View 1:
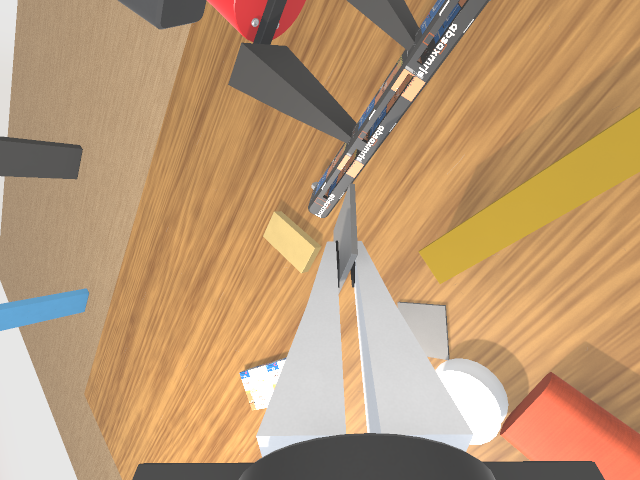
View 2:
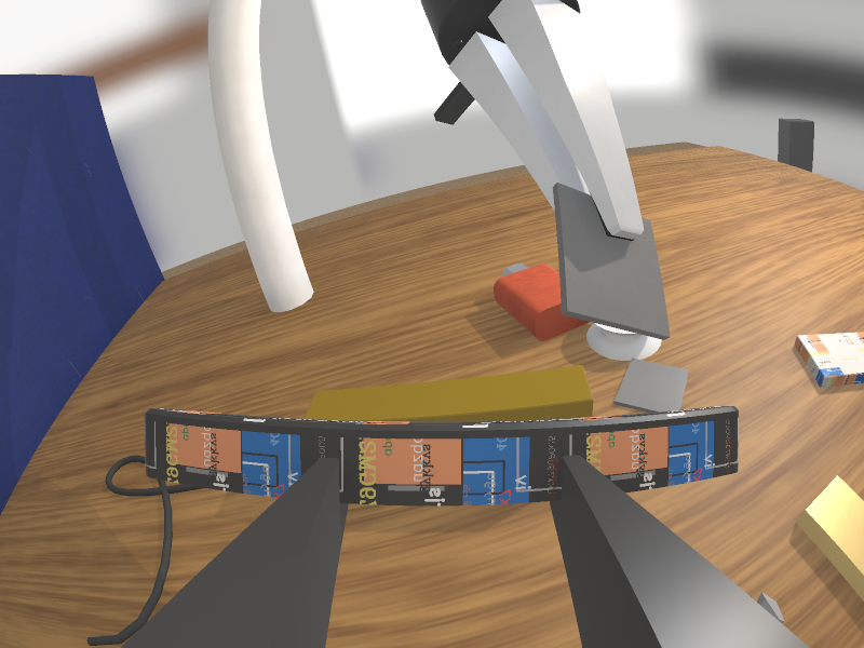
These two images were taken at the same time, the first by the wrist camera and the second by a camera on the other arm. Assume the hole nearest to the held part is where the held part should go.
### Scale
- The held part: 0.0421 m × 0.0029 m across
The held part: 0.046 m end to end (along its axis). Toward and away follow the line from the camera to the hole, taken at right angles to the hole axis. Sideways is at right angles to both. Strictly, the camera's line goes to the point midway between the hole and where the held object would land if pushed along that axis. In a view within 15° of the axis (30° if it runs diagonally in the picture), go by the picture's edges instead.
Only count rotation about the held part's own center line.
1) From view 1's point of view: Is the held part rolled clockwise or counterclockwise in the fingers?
clockwise
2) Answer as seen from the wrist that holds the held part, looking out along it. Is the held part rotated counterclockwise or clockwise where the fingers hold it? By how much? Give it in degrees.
clockwise, 12.2 degrees
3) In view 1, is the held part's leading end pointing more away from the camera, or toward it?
away
